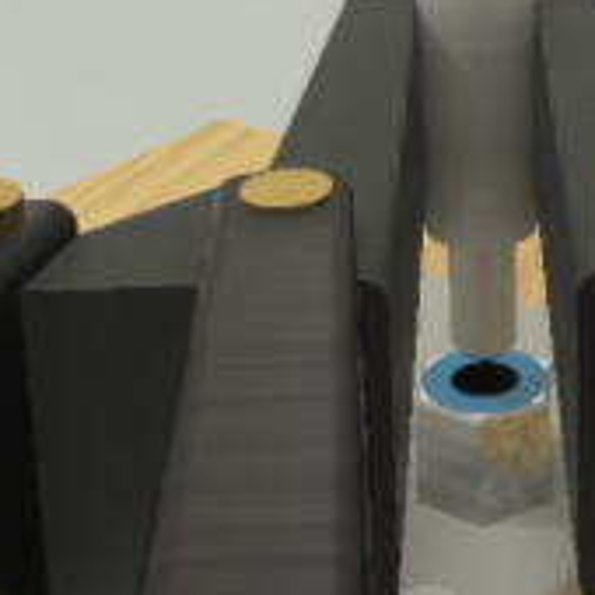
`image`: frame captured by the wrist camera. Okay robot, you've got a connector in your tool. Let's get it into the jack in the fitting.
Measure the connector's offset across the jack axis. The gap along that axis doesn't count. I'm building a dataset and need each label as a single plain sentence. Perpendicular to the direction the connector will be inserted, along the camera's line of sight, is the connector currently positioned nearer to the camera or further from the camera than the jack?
It is positioned nearer to the camera.
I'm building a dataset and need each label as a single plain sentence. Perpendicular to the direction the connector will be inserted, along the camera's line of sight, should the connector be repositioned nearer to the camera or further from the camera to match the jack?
It should be repositioned further from the camera.
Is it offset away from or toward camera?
Toward
